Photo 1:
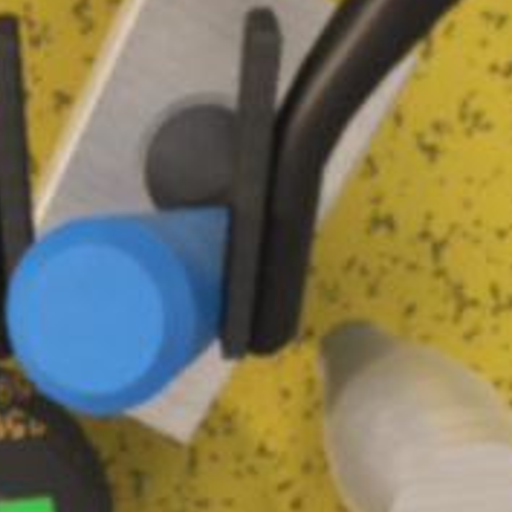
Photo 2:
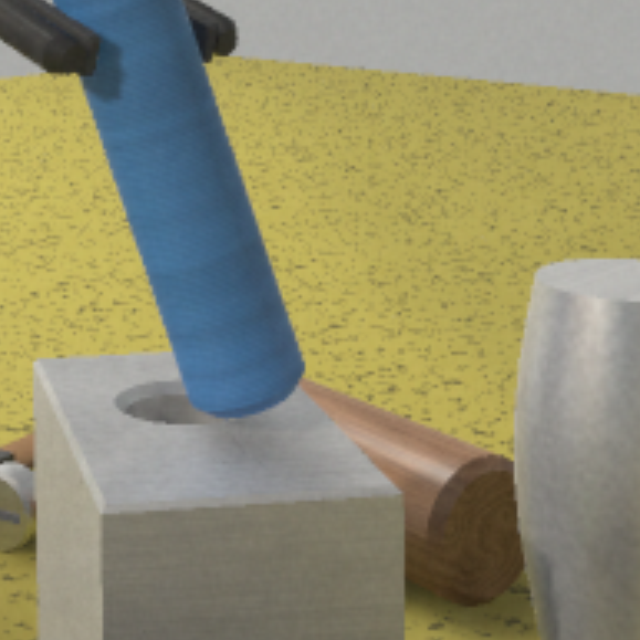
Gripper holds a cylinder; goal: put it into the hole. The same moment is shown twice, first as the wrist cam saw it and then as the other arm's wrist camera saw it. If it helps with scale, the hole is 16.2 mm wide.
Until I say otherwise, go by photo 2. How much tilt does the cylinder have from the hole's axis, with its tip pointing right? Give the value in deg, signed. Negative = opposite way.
17
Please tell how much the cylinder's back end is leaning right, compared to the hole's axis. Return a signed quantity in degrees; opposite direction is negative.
-17
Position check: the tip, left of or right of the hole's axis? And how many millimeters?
8.8 mm right
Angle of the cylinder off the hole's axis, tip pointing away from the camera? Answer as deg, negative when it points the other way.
3
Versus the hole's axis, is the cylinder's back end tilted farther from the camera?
no
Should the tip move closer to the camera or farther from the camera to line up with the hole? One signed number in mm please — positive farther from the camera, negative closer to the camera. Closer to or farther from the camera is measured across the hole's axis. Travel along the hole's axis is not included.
8.2
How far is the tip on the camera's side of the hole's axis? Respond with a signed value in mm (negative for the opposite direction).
8.2
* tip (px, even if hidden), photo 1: [211, 268]
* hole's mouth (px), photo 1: [204, 171]
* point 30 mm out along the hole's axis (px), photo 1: [231, 215]
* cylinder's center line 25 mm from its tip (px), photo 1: [178, 283]
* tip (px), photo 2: [252, 397]
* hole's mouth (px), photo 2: [185, 401]
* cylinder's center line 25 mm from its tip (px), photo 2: [191, 217]
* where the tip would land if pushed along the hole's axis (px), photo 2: [252, 422]
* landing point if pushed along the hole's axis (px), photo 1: [209, 263]
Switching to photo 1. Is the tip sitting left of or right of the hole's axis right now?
right
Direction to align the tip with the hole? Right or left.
left
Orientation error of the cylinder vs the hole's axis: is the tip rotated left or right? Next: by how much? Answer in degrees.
15 deg right
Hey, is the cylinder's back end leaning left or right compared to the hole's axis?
left
